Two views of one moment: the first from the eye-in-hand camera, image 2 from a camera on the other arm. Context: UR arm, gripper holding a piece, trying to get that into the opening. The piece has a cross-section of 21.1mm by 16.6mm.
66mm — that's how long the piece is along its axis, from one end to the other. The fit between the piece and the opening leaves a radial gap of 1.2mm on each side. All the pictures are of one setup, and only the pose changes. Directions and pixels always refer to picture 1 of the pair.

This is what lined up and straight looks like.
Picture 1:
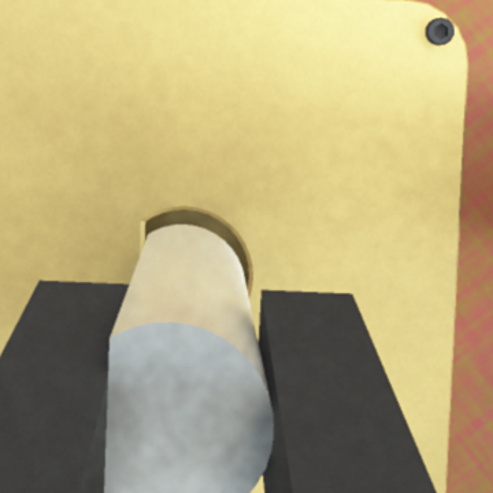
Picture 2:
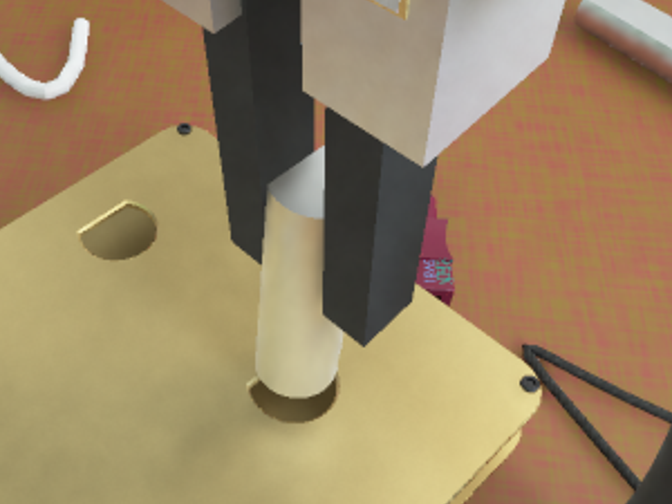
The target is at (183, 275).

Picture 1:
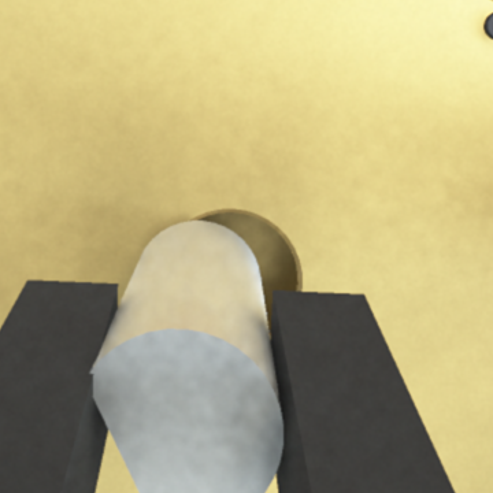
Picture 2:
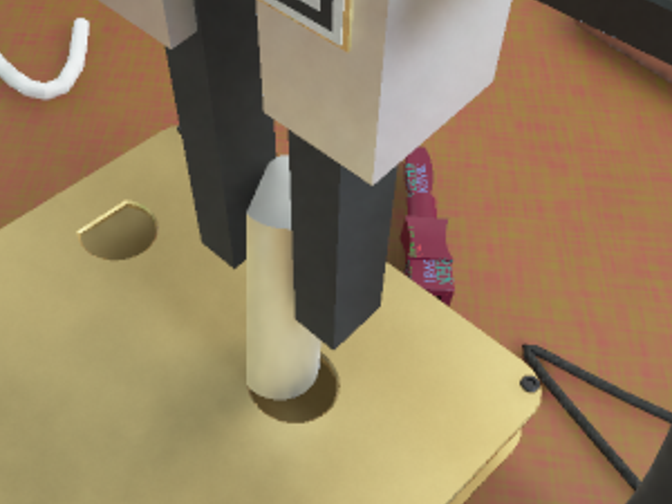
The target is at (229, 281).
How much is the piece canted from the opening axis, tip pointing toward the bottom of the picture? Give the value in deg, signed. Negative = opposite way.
-1.1
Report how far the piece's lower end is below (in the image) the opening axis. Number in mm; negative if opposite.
0
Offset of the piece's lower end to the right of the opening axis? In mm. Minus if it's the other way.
-5
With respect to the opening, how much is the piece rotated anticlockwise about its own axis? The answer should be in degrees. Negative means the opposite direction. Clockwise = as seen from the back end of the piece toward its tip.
27.5
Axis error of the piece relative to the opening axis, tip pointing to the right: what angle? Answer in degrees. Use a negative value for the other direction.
1.4
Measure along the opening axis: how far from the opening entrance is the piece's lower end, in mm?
2 mm

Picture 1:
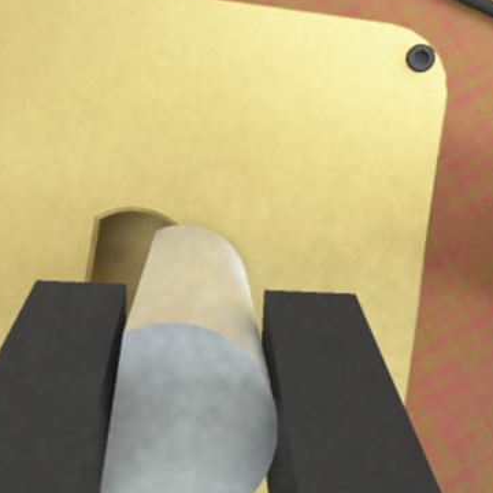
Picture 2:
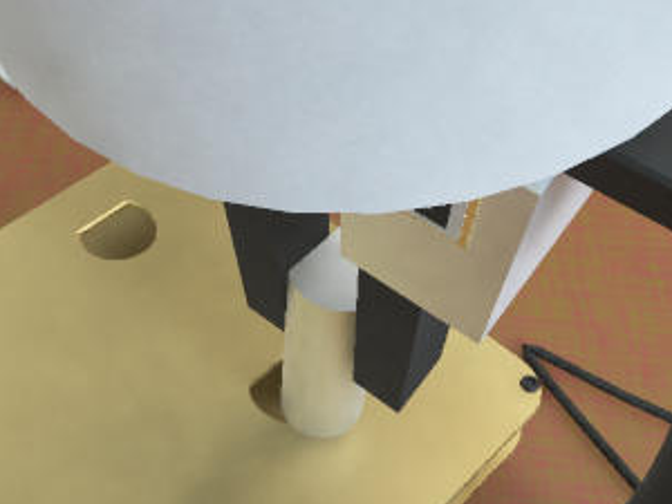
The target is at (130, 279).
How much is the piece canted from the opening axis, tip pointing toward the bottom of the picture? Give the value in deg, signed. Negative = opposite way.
-7.4
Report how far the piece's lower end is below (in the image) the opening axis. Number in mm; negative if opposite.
1
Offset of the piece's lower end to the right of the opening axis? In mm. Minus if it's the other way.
9
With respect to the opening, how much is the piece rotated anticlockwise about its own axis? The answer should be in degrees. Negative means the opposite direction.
0.2
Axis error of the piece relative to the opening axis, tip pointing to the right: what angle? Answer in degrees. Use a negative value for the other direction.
-2.6
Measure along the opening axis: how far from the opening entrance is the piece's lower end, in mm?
2 mm

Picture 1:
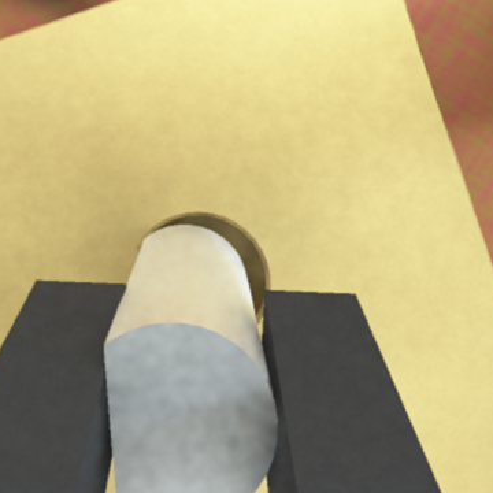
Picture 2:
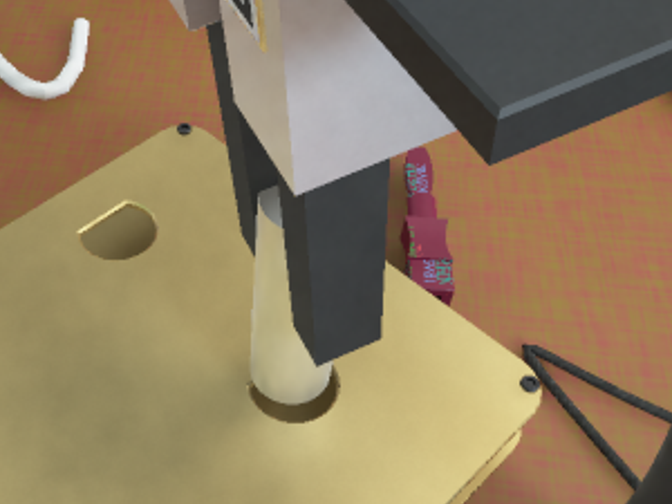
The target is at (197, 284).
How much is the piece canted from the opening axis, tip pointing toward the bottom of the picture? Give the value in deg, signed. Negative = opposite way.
-0.6
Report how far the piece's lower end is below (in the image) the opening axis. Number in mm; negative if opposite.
0
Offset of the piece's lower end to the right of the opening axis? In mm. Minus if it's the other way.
-2
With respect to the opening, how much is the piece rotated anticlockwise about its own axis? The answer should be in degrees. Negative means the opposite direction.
-14.3
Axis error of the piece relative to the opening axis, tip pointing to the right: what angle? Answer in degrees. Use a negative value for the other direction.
-0.2
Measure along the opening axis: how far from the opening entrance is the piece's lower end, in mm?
3 mm

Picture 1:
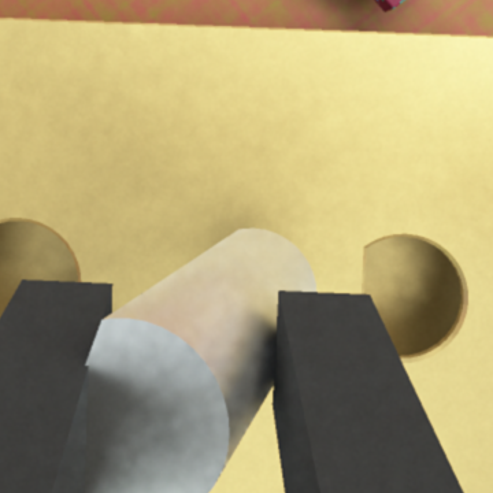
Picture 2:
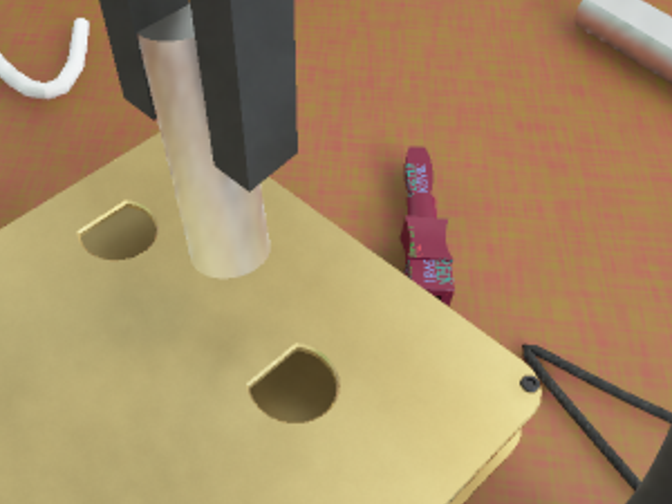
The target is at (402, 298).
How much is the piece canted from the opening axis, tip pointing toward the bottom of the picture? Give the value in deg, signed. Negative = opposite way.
0.5
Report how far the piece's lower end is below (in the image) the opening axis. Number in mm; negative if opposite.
-6
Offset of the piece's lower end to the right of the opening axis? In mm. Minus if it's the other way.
-30
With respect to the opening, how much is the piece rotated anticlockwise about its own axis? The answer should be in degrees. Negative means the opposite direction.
-18.6
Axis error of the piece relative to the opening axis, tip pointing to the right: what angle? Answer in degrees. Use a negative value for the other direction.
14.0
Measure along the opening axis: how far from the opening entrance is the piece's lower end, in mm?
23 mm
